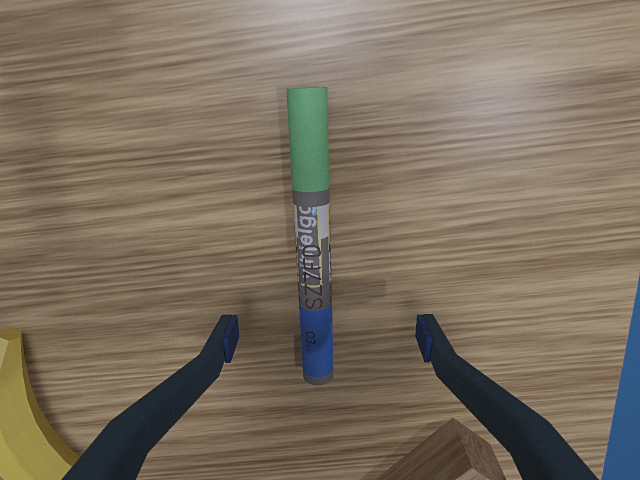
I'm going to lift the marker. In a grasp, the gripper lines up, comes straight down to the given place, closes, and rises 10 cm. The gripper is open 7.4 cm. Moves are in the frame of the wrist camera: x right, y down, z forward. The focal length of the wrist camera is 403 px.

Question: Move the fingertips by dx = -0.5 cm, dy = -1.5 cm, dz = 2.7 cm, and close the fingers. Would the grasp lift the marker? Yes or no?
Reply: Yes

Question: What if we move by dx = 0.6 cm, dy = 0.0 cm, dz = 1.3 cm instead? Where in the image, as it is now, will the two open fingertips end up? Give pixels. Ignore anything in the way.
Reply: (258, 319) and (422, 318)
